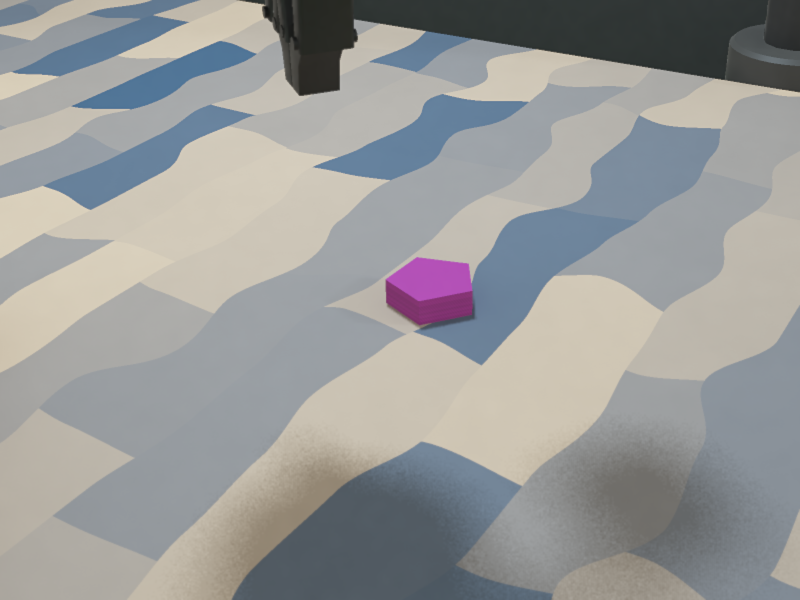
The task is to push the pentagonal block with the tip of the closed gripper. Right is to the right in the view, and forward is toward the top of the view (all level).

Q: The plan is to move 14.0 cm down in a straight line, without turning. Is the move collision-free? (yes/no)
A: no
